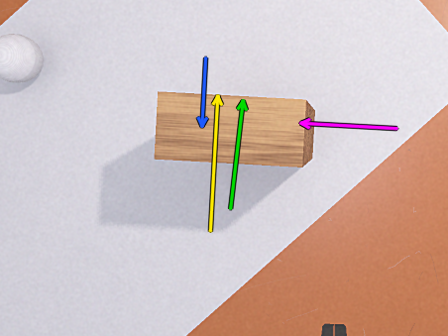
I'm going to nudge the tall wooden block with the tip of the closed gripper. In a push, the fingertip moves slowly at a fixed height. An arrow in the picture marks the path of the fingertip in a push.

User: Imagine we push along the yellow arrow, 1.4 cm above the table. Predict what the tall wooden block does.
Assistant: It slides, and turns clockwise by about 30° (seen from above).
